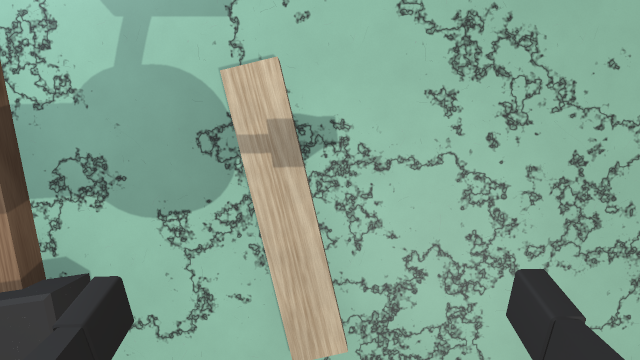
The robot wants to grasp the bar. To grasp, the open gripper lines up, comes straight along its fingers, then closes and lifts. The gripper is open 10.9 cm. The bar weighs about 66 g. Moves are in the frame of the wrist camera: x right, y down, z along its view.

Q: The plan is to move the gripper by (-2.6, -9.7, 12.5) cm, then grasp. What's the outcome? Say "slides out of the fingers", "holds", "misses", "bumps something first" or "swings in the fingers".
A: misses
